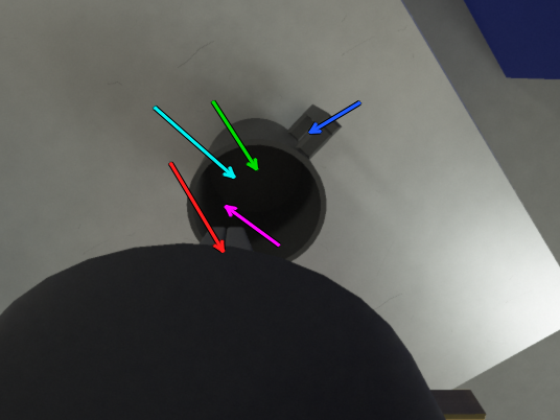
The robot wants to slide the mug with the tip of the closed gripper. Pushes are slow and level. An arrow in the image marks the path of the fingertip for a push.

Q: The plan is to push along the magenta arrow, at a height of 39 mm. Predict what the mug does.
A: It slides, and turns clockwise by about 35° (seen from above).
